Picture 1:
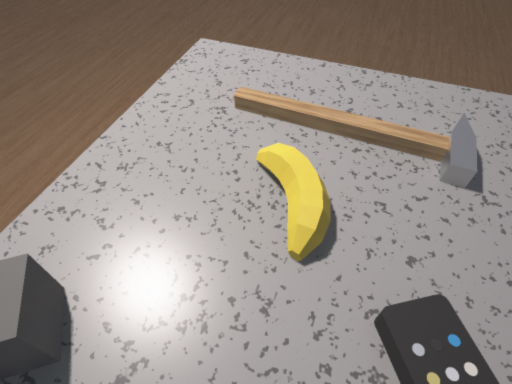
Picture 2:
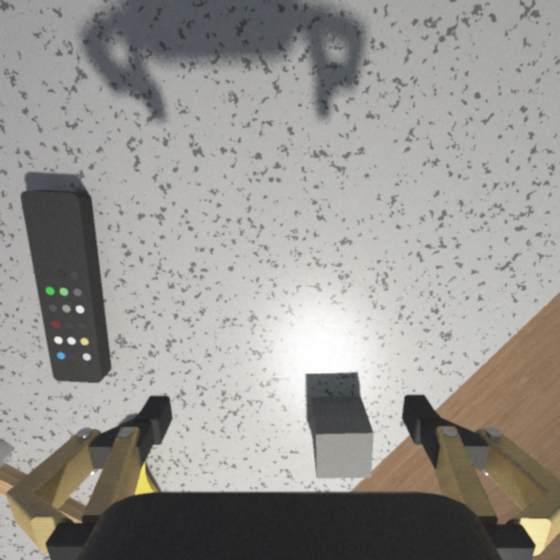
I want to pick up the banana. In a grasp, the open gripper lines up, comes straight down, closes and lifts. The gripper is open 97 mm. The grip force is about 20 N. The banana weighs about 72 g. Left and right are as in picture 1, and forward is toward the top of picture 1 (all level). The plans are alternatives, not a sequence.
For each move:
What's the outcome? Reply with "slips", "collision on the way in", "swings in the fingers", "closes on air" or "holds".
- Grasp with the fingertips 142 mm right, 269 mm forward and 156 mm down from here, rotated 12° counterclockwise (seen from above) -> collision on the way in
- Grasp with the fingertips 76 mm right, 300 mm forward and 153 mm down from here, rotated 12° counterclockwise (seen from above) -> slips
